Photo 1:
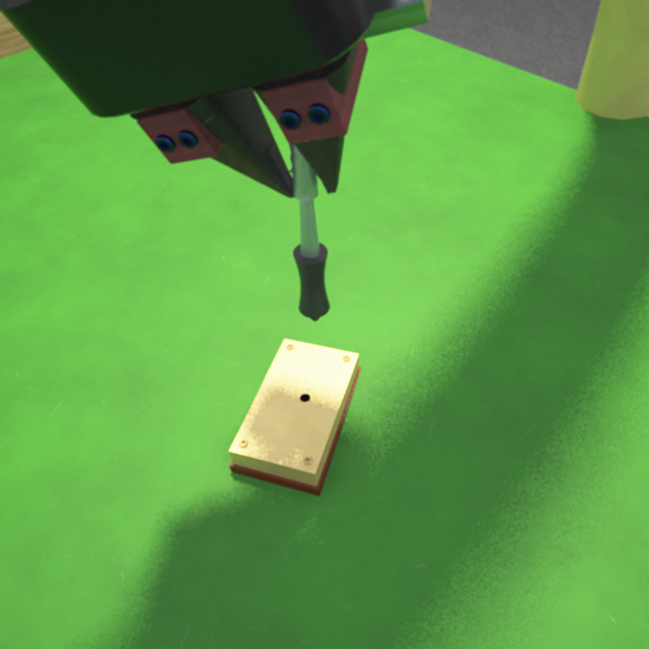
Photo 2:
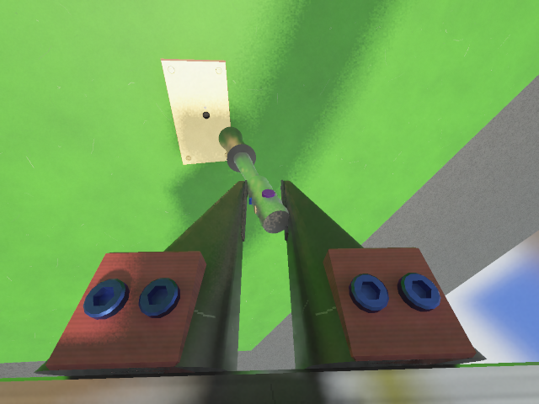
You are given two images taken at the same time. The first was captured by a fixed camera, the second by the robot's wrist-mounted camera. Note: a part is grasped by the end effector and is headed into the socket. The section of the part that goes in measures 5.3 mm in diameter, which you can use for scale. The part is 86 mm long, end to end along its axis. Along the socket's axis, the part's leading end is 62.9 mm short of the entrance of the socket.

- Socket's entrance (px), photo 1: (305, 397)
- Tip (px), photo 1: (315, 319)
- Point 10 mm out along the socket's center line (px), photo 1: (303, 386)
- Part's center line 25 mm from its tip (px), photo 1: (312, 277)
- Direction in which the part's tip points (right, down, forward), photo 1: [0.04, 0.66, 0.75]
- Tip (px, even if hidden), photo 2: (228, 134)
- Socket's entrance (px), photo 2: (206, 115)
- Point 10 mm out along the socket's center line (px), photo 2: (206, 117)
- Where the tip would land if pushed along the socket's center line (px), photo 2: (219, 116)
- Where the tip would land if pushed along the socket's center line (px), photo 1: (322, 404)
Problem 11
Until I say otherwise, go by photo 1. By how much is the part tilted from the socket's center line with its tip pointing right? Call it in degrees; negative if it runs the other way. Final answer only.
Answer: -1
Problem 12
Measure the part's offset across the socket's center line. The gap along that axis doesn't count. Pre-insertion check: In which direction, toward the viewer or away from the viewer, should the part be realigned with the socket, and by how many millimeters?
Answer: Away from the viewer, 5.6 mm
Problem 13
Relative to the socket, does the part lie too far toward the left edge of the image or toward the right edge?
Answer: It lies too far toward the right edge.
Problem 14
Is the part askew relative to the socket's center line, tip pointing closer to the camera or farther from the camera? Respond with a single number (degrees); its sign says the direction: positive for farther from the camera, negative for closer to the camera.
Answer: 3
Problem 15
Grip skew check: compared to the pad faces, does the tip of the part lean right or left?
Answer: Left
